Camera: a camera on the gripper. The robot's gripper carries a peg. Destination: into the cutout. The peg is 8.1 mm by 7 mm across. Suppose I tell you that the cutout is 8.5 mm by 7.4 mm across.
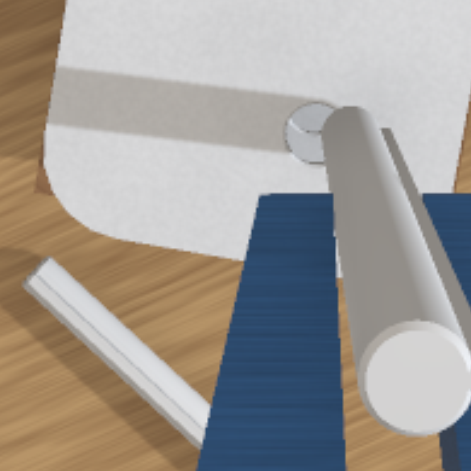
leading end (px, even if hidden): [350, 134]
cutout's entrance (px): [316, 134]
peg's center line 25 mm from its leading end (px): [362, 179]
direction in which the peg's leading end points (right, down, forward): [0.00, -0.06, 1.00]
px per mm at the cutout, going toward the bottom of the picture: 8.2
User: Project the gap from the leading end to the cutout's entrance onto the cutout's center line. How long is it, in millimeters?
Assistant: Can't tell exactly when looking along the axis: about 0 to 13 mm. A look from the side would settle it.
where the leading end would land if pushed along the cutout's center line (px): [350, 132]
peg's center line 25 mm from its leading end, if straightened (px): [359, 180]
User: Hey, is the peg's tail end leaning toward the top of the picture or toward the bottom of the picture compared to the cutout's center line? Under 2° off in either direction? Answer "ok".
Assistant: ok
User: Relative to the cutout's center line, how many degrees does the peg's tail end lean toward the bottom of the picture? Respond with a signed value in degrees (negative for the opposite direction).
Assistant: 0
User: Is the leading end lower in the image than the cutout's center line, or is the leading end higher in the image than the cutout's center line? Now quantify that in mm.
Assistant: 0.3 mm higher
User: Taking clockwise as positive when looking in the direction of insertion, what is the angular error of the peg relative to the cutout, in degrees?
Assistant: -10°
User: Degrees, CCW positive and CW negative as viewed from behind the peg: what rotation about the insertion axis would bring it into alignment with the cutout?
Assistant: -10°
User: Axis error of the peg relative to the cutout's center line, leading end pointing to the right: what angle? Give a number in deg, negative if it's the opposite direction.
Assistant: -1
